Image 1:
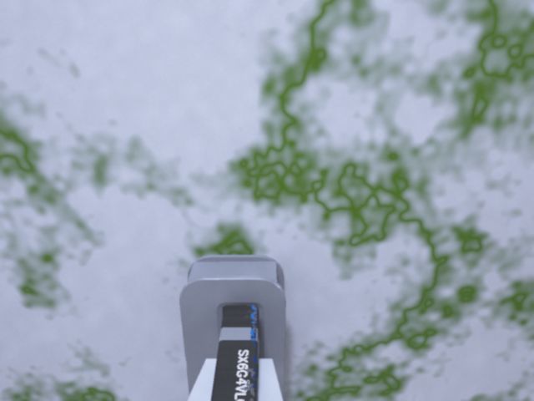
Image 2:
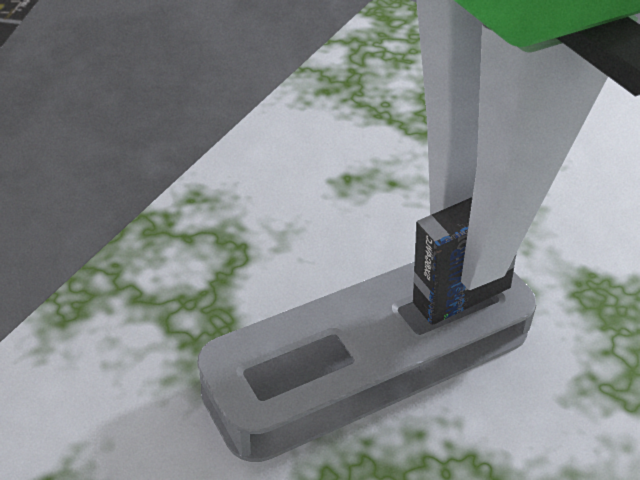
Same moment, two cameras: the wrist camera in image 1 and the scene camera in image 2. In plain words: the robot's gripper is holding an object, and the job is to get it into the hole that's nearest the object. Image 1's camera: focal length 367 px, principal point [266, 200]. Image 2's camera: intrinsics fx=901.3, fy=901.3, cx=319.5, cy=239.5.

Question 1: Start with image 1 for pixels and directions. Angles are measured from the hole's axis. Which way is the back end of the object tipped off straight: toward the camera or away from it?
The back end is tipped away from the camera.
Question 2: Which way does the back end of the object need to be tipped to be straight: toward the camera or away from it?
The back end needs to be tipped toward the camera.
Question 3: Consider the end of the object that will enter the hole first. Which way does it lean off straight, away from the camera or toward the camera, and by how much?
Toward the camera, 5°
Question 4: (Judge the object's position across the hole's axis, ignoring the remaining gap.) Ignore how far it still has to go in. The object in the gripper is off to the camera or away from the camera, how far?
To the camera, 4.6 mm.
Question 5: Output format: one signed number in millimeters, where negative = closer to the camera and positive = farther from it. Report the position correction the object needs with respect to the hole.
4.6
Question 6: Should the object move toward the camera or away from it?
away
